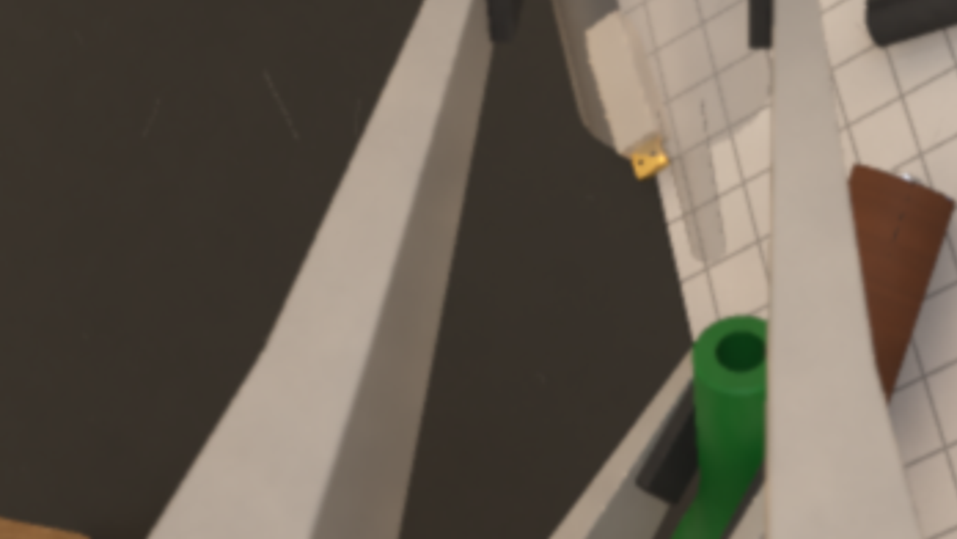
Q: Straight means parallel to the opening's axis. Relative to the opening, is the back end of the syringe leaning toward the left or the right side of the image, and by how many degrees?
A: Toward the left side, 6 degrees

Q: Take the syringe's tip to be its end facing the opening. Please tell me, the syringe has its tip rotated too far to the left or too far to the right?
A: Too far to the right.

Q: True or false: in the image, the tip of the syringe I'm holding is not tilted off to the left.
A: True

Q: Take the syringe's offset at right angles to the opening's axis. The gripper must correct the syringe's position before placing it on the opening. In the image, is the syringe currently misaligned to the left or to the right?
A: To the left

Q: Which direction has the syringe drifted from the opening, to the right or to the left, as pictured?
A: It has drifted to the left.

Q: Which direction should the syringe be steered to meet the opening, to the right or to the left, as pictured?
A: It should be steered to the right.
